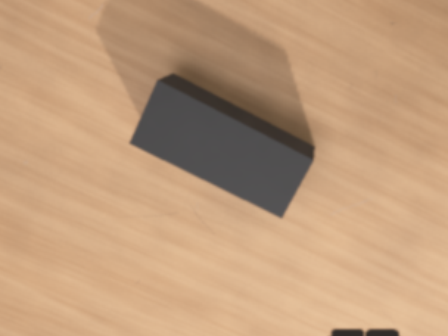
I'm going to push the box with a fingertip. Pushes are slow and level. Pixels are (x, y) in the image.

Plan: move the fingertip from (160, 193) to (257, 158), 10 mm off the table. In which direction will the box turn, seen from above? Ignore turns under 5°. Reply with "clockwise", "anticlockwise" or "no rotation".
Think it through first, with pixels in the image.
In the image, it goes mostly right.
The center of mass is at (227, 145).
The push's line passes below the center of mass.
Pushing right, below the center of mass, turns it counterclockwise.
Answer: anticlockwise
